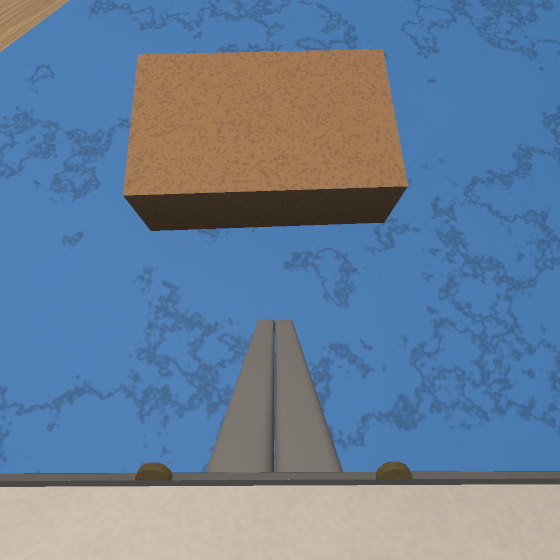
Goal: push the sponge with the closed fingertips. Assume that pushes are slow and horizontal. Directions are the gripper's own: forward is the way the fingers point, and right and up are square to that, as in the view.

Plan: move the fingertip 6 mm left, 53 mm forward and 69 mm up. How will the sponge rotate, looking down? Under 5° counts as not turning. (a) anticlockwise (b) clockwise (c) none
c

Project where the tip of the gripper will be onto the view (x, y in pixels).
(262, 131)

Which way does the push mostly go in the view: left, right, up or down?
up
